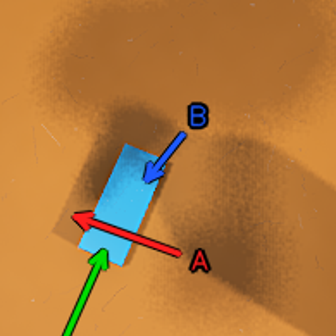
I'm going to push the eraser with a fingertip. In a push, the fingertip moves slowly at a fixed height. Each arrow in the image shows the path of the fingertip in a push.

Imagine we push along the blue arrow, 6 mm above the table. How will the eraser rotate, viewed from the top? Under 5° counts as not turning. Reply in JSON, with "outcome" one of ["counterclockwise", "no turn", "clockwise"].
{"outcome": "no turn"}
